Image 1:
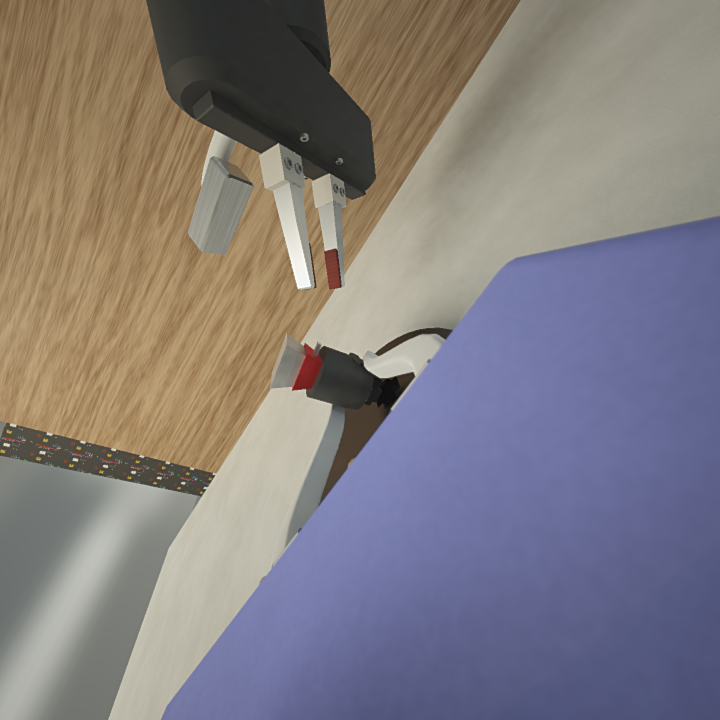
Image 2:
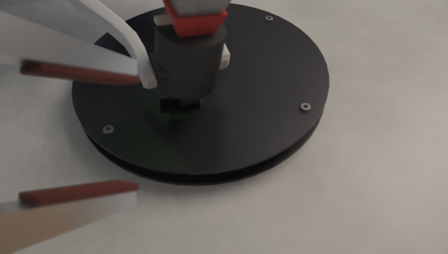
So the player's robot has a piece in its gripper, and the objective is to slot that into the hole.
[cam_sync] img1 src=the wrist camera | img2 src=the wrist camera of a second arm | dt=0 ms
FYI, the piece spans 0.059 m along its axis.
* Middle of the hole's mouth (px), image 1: (387, 391)
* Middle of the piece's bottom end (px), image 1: (374, 389)
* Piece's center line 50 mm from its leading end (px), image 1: (294, 364)
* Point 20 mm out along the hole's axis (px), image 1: (361, 378)
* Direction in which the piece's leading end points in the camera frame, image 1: [0.89, 0.31, 0.35]
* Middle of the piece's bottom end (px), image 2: (184, 92)
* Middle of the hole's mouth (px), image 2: (179, 103)
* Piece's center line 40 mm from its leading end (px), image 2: (192, 21)
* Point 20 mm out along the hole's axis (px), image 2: (175, 73)
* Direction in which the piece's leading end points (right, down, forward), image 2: [-0.16, 0.66, 0.73]
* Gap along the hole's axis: 7.6 mm
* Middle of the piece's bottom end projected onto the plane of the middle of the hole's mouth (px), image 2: (185, 103)
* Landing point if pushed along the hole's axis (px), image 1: (384, 394)
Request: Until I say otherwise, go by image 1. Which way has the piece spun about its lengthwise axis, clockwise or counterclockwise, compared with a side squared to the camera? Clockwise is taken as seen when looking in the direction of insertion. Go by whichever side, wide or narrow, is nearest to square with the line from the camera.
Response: Clockwise
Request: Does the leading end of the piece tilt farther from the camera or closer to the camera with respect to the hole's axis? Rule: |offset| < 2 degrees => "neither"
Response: Closer
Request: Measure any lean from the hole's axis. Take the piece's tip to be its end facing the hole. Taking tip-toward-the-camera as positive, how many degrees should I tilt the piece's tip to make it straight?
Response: -6 degrees
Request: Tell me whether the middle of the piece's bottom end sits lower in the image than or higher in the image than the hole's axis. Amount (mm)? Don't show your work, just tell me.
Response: Lower, 2.5 mm
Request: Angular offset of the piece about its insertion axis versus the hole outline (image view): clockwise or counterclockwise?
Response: counterclockwise
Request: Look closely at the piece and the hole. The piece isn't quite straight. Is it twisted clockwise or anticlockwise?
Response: anticlockwise
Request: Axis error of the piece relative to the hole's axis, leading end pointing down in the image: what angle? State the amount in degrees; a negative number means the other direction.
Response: -9
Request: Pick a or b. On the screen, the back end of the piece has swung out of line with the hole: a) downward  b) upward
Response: a
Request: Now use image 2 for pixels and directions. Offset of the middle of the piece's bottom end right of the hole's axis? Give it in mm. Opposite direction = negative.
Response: 2.8
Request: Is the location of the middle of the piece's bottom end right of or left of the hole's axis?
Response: Right
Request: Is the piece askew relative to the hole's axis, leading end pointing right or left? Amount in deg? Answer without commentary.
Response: Left, 10 degrees
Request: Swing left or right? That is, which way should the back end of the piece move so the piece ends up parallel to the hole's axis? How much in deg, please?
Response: Left, 10 degrees
